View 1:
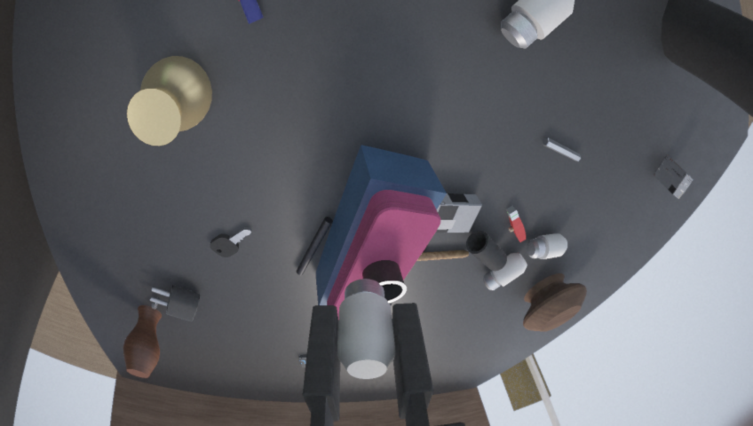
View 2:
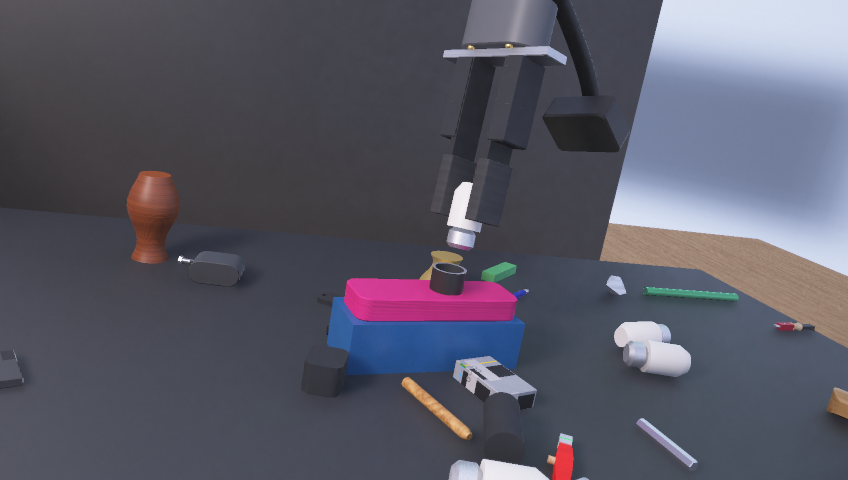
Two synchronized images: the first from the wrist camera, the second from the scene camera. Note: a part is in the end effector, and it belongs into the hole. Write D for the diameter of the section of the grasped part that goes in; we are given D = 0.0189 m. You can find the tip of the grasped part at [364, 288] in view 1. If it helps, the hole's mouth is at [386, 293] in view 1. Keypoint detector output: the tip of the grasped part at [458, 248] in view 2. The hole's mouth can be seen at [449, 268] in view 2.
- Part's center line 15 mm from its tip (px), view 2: [463, 227]
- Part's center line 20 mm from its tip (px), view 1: [365, 320]
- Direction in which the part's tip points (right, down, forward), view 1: [-0.06, -0.52, 0.85]

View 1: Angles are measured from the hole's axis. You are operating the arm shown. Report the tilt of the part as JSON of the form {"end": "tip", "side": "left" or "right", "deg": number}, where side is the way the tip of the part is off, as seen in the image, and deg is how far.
{"end": "tip", "side": "right", "deg": 6}

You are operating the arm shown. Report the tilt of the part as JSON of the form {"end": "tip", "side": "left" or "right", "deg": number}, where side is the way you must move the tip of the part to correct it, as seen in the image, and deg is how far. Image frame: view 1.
{"end": "tip", "side": "left", "deg": 6}

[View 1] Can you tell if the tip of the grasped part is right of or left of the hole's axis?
Left

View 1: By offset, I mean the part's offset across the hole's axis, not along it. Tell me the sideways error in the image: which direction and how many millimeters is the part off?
Left, 10.7 mm
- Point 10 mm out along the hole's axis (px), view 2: [452, 253]
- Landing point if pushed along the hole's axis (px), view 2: [456, 259]
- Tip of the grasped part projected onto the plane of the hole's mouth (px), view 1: [361, 275]
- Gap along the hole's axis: 7.9 mm

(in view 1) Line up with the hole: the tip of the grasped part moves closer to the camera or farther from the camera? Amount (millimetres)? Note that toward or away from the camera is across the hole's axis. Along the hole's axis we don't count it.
21.6 mm farther
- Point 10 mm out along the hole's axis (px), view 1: [390, 308]

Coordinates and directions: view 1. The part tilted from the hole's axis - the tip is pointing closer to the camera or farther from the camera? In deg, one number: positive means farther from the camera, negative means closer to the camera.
13

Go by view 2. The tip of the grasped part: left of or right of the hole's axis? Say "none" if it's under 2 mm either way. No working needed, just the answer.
Right

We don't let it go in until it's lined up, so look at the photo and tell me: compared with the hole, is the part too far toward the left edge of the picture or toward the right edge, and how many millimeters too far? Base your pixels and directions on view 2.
Toward the right edge, 3.6 mm

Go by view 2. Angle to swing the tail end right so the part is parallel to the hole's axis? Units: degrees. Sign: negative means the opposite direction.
-2
